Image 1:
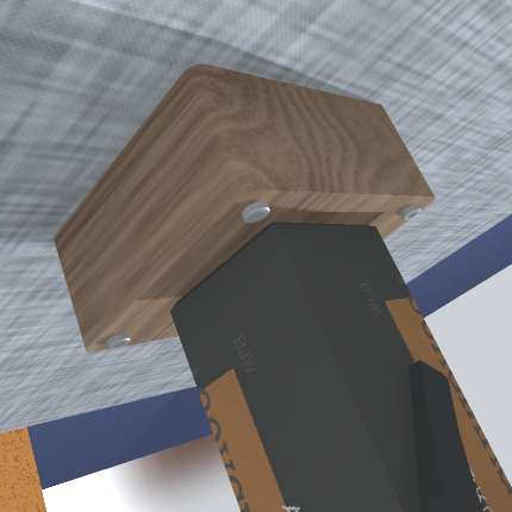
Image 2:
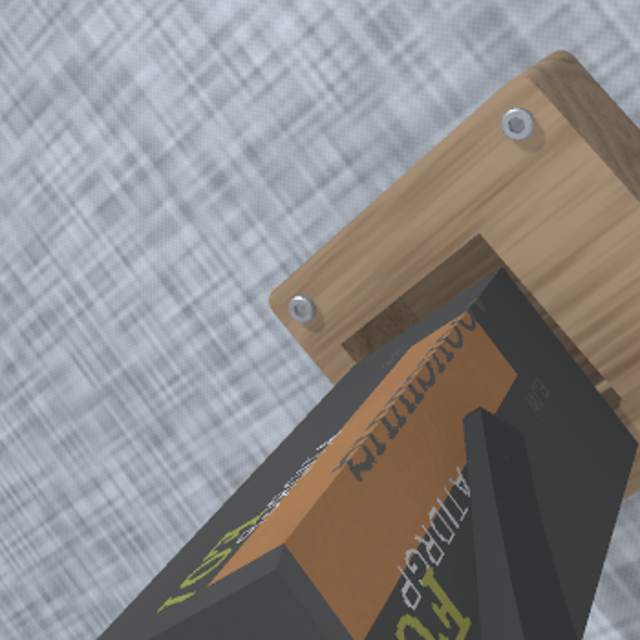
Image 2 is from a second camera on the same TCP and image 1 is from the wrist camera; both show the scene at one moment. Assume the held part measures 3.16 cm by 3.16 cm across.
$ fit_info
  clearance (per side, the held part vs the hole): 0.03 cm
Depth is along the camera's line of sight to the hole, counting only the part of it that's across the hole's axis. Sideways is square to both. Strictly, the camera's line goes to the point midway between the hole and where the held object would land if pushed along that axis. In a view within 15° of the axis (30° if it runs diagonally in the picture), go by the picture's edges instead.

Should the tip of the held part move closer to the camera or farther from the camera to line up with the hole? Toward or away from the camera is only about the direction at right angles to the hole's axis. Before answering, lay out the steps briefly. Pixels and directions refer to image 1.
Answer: Image 1: tip at (274, 262), hole at (286, 254)
Image 2: tip at (489, 398), hole at (474, 371)
Let g be the gap along the axis, d the offset away from image 1's camera, and s the offset to the right in image 1
s ≈ -2.9 mm
In image 1 it looks 0.4 mm out along the axis: 0.95 g + 0.32 d = 0.4
In image 2 it looks 1.9 mm out along the axis: 0.53 g - 0.73 d + 0.44 s = 1.9
Solving: g = 1.5 mm, d = -3.3 mm
=> farther
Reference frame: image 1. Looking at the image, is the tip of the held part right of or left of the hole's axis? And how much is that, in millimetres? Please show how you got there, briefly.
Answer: Tip at (274, 262), hole at (286, 254)
Gap along the axis ≈ 1.6 mm
Pushed straight in, it lands at (271, 255)
Its miss has a component of 14.1 px left
Scale that way ≈ 4.9 px/mm
Offset = 14.1 / 4.9 = 2.9 mm
=> left, 2.9 mm
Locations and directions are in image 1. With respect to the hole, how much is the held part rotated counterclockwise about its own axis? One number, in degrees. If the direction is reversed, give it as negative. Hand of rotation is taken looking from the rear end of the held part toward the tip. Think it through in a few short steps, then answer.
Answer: Across its tip, its midline runs from (231, 296) to (323, 223)
Matched to the hole, that would run from (234, 296) to (320, 223)
So it's rolled about 3° clockwise
=> -3
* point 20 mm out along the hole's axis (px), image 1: (326, 342)
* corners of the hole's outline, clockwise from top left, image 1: (183, 298), (278, 212), (384, 212), (293, 284)
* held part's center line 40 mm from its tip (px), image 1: (360, 457)
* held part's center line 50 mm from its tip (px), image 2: (358, 615)
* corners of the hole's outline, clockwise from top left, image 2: (340, 344), (479, 232), (625, 402), (469, 500)
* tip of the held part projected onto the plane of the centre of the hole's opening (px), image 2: (492, 394)
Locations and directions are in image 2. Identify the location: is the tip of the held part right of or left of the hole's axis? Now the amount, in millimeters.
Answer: right, 4.1 mm
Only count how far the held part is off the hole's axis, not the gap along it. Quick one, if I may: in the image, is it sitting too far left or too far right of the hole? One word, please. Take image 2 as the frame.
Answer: right
